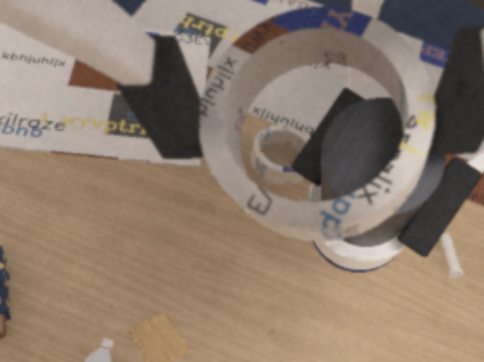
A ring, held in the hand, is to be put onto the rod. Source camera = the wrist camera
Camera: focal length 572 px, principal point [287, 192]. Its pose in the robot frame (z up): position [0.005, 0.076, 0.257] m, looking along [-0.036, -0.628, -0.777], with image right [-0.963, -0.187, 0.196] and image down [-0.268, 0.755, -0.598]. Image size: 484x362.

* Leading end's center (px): [320, 138]
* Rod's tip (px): [382, 154]
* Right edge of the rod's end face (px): [444, 165]
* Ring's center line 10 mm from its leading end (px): [315, 119]
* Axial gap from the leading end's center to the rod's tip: 4.5 mm
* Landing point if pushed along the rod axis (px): [320, 145]
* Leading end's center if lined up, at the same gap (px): [385, 147]

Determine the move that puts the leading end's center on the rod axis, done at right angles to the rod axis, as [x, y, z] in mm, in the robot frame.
[-12.5, -0.1, 2.2]

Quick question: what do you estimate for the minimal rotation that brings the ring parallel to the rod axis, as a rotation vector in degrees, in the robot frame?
[1, -5, 2]

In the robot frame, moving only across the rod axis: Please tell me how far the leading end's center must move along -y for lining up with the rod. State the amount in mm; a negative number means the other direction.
0.1

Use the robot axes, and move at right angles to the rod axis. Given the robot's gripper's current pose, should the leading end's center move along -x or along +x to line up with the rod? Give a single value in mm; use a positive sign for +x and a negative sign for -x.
-12.5

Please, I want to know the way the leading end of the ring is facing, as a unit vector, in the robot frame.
[-0.24, -0.45, -0.86]

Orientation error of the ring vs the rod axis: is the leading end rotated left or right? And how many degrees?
5° right

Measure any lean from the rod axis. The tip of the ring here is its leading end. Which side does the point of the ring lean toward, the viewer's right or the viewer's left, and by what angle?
The viewer's right, 5°

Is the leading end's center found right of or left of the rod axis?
Left

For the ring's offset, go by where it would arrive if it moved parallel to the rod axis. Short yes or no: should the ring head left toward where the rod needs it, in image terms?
No
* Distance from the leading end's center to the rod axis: 12.7 mm
